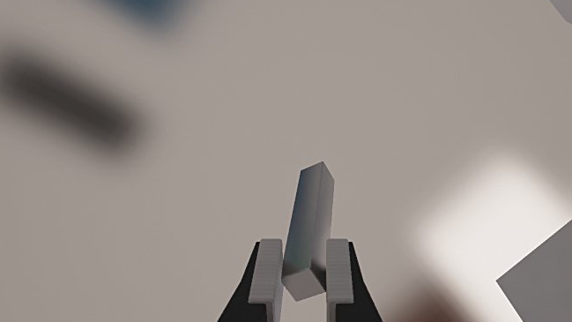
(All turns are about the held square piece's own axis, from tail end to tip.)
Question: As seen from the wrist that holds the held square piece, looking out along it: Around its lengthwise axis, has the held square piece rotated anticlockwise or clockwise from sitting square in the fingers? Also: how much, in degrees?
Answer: Anticlockwise, 28°
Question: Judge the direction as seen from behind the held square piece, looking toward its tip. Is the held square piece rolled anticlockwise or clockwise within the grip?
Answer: Anticlockwise
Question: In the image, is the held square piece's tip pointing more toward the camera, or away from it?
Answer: Away
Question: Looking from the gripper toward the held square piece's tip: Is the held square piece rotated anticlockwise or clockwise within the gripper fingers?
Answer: Anticlockwise
